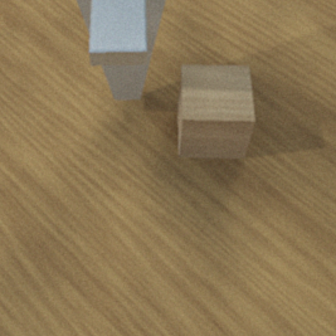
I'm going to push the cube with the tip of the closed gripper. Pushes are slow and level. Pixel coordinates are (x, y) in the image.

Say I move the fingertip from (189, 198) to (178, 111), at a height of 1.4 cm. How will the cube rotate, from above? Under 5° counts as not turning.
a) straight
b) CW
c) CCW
b
